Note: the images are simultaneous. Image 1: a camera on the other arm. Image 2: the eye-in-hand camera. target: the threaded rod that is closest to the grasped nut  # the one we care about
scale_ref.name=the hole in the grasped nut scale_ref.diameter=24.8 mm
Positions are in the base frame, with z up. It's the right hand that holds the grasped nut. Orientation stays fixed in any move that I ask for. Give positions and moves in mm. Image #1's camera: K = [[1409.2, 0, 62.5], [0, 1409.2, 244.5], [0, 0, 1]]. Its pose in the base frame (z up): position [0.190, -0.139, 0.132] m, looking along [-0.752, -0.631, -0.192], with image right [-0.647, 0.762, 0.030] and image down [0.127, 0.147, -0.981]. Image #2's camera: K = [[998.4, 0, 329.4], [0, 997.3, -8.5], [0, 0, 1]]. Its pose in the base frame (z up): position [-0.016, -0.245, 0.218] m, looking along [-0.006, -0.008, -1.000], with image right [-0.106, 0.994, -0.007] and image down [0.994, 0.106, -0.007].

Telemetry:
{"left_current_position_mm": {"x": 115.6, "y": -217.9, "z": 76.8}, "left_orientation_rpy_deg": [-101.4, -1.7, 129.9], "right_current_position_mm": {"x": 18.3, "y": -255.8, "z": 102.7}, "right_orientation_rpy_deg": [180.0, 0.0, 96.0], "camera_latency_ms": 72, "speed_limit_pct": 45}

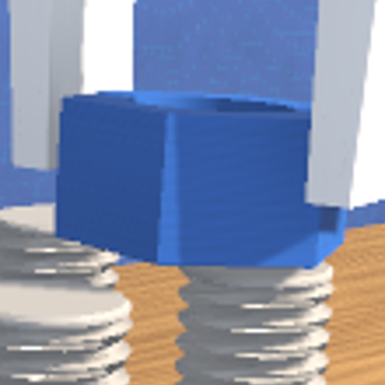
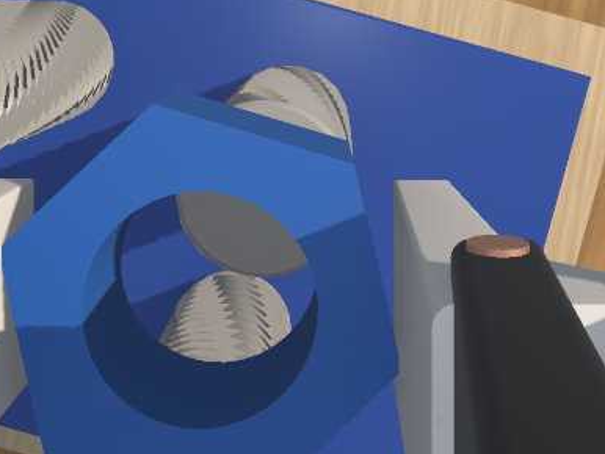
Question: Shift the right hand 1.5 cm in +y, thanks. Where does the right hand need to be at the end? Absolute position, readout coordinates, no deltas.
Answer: {"x": 18.3, "y": -240.8, "z": 102.7}
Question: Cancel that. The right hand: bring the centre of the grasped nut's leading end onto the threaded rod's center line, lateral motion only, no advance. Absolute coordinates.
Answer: {"x": 9.4, "y": -251.5, "z": 102.7}
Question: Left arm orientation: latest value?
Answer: [-101.4, -1.7, 129.9]
